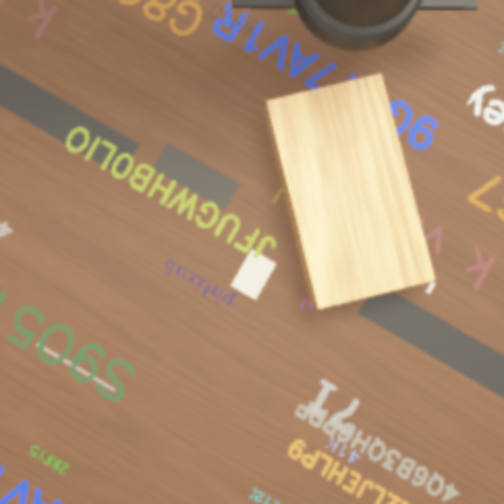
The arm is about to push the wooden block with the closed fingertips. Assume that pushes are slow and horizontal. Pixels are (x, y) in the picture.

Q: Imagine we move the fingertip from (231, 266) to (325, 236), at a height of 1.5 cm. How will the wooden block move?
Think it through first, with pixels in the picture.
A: In the picture, it goes mostly right.
The center of mass is at (345, 192).
The push's line passes below the center of mass.
Pushing right, below the center of mass, turns it counterclockwise.
Answer: It slides, and turns counterclockwise by about 20° (seen from above).
